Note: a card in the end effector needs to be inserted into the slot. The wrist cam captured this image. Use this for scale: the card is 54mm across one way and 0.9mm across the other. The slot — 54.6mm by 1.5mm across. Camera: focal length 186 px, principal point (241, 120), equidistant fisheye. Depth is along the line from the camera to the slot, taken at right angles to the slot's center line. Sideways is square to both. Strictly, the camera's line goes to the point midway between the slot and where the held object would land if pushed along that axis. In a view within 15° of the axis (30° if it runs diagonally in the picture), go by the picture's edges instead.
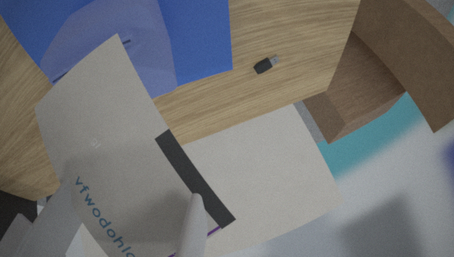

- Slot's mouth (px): (86, 62)
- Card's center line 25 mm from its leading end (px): (85, 119)
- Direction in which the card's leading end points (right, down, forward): [-0.58, -0.82, 0.01]
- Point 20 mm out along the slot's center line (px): (77, 90)
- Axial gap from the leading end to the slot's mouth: 15.5 mm
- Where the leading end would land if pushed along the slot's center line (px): (77, 50)
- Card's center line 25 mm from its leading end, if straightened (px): (55, 119)

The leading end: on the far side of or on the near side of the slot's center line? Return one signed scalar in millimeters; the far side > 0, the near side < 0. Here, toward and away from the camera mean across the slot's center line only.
-5.2

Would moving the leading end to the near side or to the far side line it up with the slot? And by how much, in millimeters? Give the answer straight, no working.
5.2 mm to the far side

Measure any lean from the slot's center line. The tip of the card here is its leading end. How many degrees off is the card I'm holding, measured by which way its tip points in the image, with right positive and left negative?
-30°

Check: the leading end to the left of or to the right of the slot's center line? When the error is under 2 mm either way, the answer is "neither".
Left

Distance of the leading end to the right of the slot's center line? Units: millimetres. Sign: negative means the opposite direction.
-6.8
